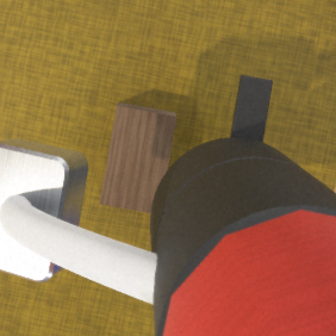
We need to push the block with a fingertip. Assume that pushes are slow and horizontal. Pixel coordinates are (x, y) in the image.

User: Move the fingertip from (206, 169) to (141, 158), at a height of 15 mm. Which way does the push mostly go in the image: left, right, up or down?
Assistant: left

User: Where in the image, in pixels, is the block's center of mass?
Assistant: (138, 156)

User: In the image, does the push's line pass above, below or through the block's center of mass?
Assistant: Through it

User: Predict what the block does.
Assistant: It slides along with almost no turn.
